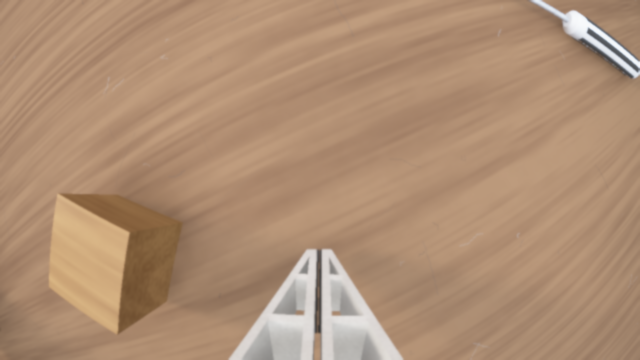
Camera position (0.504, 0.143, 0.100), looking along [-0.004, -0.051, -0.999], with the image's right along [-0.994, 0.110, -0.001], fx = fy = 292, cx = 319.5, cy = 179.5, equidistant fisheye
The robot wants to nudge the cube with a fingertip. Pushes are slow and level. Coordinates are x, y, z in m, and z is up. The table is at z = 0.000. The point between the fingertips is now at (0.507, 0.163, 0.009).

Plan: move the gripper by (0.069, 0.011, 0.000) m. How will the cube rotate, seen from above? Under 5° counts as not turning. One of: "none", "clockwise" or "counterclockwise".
clockwise
